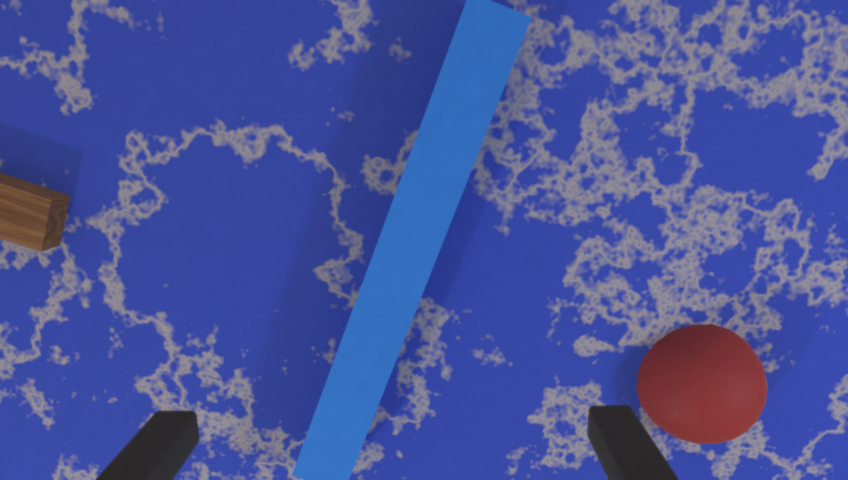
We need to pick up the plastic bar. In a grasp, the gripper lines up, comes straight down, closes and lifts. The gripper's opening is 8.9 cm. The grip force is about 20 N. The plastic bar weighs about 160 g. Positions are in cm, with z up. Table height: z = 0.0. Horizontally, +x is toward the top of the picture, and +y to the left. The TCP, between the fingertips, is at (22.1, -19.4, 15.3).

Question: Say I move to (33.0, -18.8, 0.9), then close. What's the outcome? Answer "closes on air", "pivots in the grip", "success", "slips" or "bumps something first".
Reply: bumps something first

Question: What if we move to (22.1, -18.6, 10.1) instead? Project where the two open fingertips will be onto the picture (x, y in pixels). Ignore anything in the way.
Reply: (237, 336) and (516, 332)

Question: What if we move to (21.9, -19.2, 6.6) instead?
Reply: (284, 306) and (519, 302)

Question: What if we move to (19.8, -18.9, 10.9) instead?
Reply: (245, 417) and (529, 414)

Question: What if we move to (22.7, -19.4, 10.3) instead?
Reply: (260, 322) and (545, 318)
